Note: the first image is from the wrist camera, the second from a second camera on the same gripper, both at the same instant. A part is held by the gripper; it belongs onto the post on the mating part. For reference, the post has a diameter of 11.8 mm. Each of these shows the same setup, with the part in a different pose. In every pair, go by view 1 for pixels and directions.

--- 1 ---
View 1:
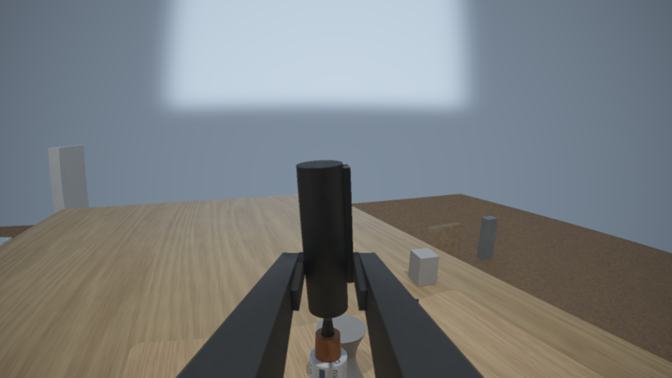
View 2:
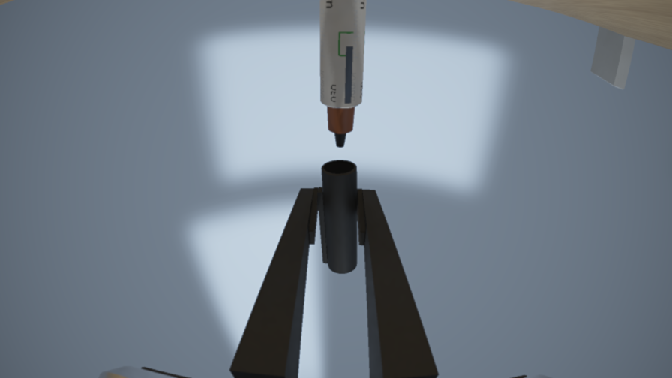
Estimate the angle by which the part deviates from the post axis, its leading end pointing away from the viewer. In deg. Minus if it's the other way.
4
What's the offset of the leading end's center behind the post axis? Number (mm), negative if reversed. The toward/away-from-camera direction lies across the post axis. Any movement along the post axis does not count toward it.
-4.3
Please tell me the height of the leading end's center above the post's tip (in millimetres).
8.0 mm

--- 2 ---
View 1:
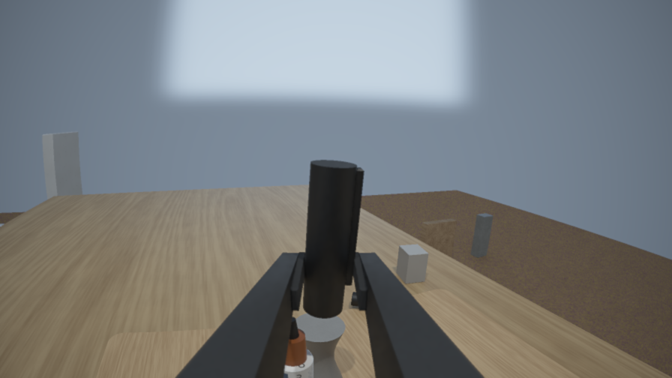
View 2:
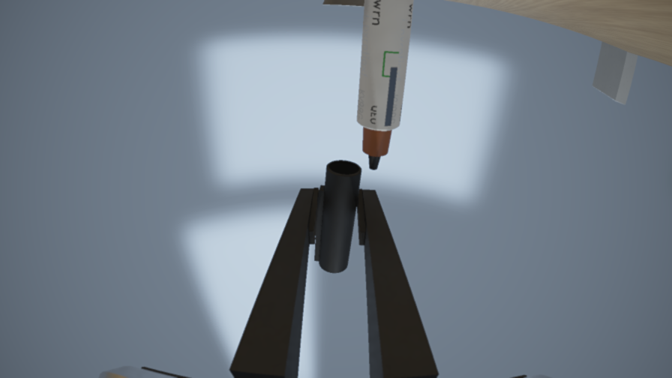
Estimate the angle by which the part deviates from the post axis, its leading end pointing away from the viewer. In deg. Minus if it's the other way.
2
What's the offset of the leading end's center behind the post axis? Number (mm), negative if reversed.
4.1
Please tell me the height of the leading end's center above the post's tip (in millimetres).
2.9 mm

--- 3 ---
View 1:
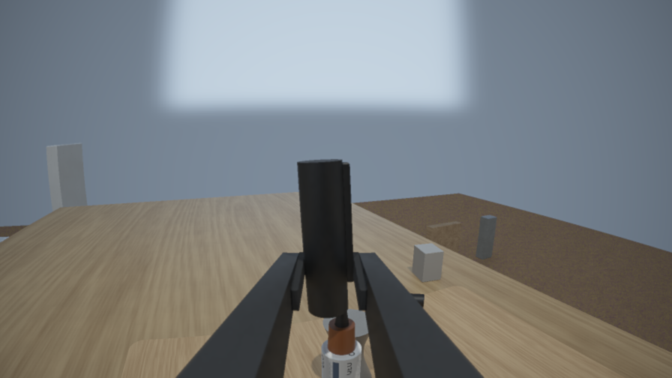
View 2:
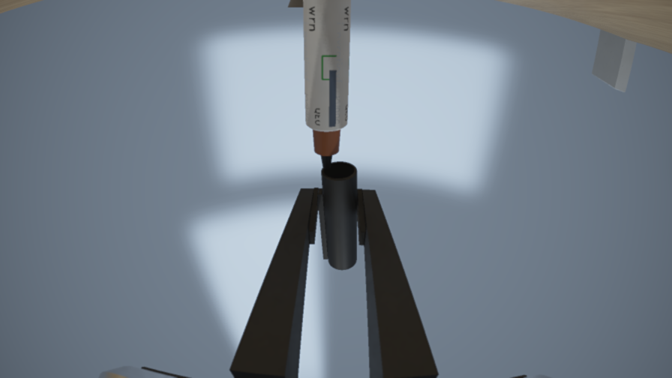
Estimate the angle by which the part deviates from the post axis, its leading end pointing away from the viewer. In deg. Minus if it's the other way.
-2
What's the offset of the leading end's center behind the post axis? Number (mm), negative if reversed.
-1.8
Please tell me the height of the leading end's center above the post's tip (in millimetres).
0.6 mm

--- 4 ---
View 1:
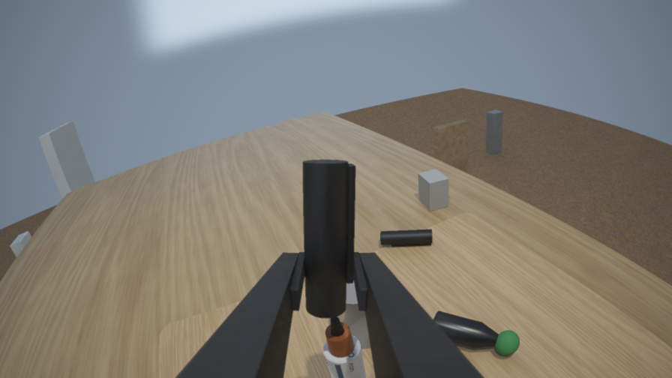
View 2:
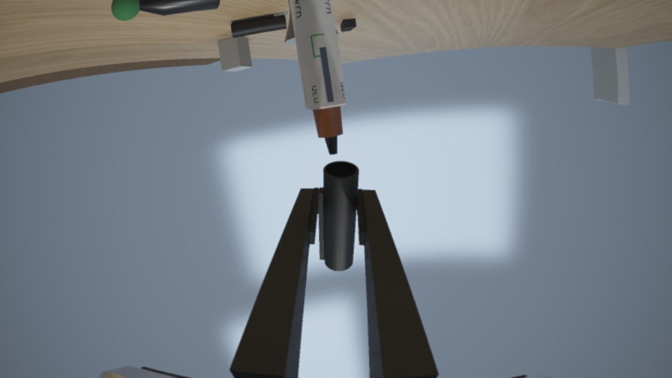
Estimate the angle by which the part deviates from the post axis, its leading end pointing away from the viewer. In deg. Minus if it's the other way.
-15
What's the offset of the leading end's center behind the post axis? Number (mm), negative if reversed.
0.7
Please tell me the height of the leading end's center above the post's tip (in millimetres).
7.1 mm

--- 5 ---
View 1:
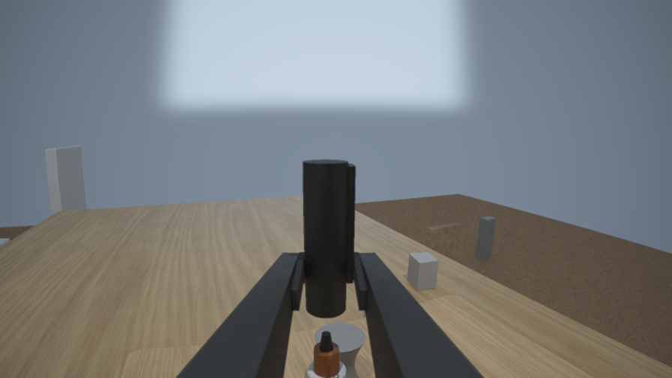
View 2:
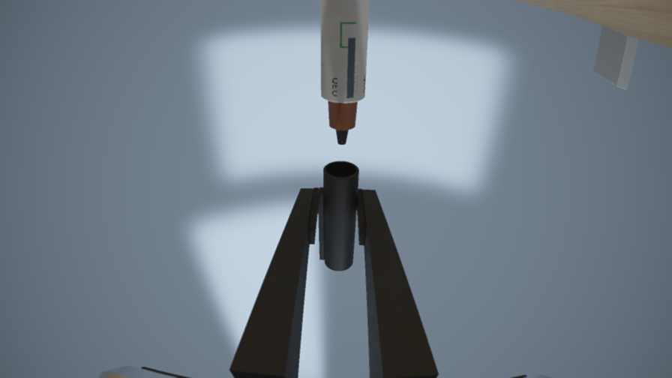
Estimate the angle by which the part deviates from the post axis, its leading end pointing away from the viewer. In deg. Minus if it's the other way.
0
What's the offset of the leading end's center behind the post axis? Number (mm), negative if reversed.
0.0
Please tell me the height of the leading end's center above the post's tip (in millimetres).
12.3 mm
